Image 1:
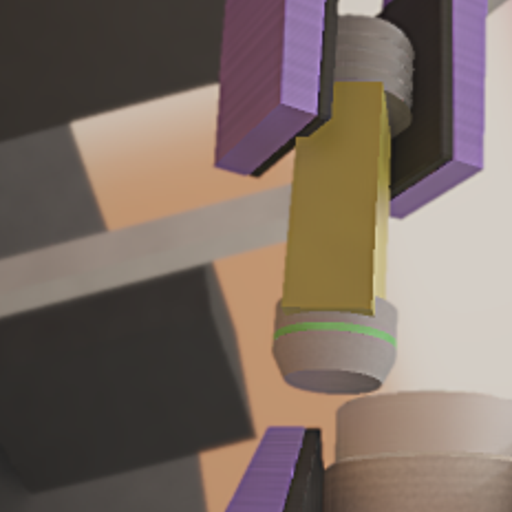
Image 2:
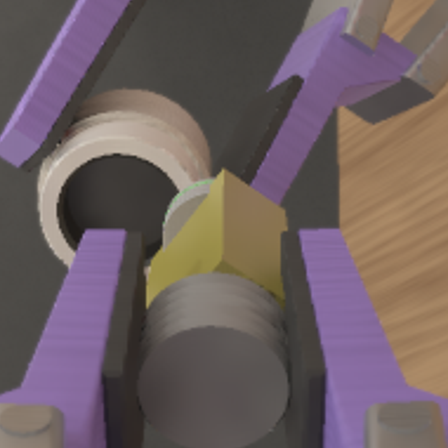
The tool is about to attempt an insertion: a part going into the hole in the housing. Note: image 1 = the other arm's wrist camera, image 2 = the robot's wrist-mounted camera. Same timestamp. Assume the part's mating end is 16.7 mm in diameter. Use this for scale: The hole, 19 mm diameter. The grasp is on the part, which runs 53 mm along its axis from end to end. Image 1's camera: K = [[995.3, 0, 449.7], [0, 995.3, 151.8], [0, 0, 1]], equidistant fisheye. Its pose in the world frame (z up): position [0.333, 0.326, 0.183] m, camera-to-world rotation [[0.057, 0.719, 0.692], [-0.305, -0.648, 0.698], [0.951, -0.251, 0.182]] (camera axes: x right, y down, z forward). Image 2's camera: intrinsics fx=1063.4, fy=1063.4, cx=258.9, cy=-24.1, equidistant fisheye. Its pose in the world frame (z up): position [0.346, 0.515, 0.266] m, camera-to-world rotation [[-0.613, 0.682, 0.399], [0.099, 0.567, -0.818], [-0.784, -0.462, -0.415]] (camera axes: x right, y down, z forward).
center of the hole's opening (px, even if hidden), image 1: [431, 412]
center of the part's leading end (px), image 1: [332, 382]
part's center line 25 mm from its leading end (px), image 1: [342, 211]
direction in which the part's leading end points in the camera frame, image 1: [-0.01, 0.88, -0.48]
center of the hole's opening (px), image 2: [120, 214]
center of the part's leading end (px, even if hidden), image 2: [217, 218]
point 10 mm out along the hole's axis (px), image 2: [115, 238]
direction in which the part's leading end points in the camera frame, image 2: [-0.03, -0.16, 0.99]
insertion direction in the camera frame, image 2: [-0.05, -0.16, 0.99]
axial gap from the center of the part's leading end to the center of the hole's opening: 2 mm
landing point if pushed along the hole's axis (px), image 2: [217, 214]
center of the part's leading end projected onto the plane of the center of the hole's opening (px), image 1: [332, 396]

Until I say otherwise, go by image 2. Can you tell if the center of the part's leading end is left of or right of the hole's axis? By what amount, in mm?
16 mm right

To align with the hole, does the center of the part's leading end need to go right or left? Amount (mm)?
16 mm left
